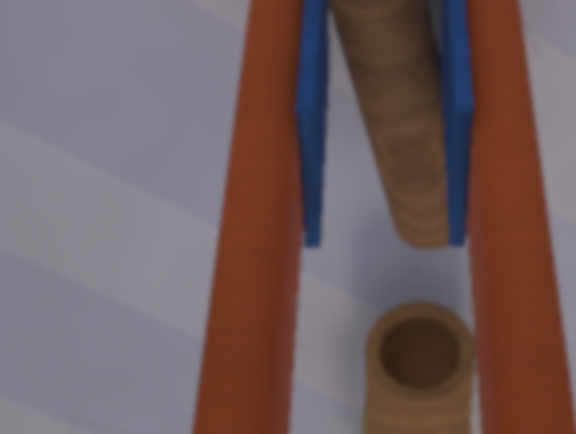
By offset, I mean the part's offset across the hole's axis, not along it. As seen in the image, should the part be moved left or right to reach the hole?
Left
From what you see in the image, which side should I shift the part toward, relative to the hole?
The left
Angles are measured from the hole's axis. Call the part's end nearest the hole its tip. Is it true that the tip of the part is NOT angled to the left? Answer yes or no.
yes
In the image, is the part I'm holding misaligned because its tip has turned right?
Yes
